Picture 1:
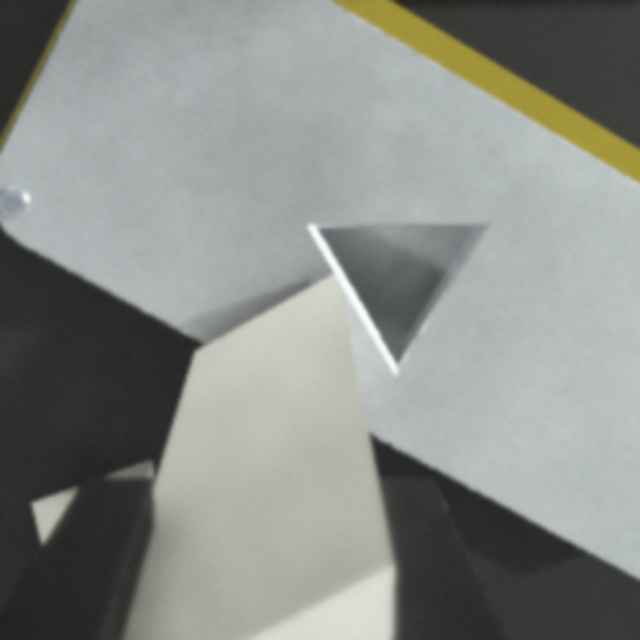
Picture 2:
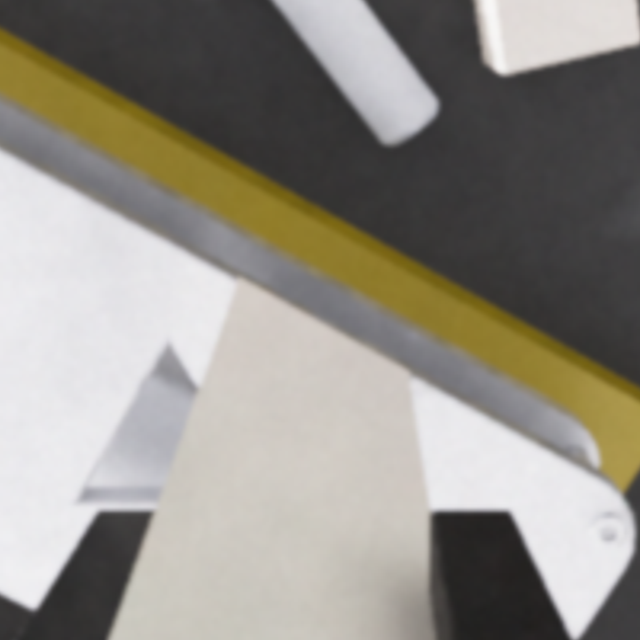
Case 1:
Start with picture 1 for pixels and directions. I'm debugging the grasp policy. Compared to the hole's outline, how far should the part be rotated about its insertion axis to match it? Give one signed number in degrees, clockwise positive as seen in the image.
30°
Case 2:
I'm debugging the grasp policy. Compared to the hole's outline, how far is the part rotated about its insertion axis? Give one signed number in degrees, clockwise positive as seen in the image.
-30°
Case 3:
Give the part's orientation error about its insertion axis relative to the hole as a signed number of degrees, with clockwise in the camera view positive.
-30°
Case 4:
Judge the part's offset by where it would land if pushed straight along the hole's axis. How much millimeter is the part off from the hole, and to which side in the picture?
19 mm to the left
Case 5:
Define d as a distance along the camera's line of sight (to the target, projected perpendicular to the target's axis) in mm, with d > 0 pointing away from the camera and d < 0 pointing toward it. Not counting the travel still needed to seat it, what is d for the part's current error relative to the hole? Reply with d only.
8
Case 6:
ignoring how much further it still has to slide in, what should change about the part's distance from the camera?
make it closer
